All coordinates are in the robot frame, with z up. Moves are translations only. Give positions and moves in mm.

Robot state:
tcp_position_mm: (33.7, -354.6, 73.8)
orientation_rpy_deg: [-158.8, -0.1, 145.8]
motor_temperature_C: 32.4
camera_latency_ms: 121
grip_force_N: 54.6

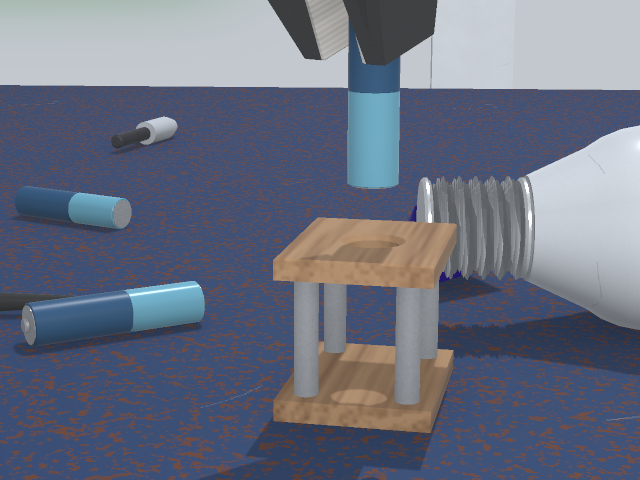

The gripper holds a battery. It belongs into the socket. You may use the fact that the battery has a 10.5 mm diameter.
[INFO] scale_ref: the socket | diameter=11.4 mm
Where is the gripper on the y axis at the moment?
-354.6

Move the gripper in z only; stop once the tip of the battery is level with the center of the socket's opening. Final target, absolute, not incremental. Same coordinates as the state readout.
(33.7, -354.6, 62.0)
